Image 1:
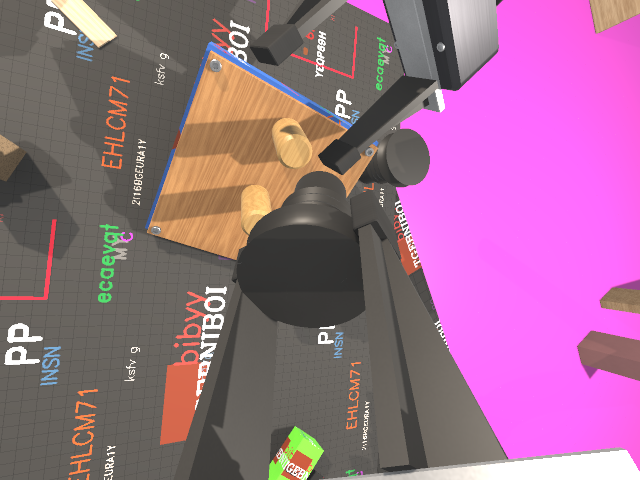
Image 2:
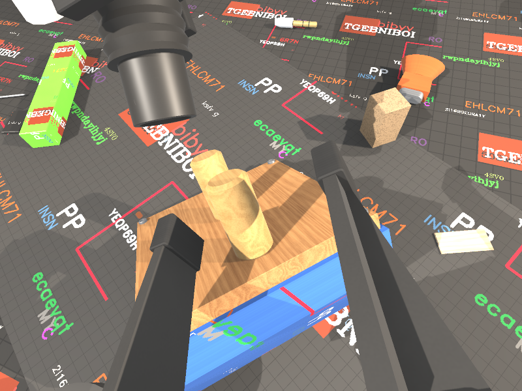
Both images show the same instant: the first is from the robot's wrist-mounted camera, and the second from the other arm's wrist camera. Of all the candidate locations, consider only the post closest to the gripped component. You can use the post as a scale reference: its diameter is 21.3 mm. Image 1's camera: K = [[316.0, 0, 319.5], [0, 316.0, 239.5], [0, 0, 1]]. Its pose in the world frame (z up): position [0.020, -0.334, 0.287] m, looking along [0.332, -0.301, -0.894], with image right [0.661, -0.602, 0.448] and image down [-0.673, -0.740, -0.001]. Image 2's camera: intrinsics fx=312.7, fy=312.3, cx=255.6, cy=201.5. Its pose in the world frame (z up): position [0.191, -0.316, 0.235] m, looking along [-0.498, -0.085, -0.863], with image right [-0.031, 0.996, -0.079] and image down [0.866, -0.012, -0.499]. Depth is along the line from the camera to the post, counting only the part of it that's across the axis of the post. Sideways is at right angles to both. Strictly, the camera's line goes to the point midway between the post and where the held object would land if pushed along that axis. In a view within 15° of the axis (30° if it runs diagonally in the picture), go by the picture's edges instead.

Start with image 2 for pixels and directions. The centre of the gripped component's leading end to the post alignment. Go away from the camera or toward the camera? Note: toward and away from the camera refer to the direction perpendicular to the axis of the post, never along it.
Toward
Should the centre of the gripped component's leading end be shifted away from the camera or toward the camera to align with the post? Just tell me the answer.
Toward
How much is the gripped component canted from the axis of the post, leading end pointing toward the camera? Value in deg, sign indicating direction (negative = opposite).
+12
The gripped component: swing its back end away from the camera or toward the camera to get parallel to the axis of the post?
Toward
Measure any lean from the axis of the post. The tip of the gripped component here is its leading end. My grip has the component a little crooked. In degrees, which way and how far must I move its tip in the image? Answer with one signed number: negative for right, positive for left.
-11°
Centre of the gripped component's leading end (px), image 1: [320, 194]
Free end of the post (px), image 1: [295, 153]
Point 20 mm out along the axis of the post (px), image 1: [300, 165]
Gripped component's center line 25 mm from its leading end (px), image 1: [316, 220]
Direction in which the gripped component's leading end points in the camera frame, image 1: [0.08, -0.60, 0.80]
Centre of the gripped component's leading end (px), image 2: [166, 121]
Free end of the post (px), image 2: [224, 177]
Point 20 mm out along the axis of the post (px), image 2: [208, 138]
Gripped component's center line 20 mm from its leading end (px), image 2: [154, 74]
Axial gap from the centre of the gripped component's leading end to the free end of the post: 32.9 mm
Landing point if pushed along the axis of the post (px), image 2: [196, 185]
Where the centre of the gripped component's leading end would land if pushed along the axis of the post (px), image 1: [309, 171]
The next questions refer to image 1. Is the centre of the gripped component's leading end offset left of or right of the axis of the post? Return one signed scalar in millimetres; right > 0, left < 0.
+3.4
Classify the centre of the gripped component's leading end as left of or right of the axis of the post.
Right
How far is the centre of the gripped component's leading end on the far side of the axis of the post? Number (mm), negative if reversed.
+14.5
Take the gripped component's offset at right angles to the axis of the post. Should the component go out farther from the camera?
No
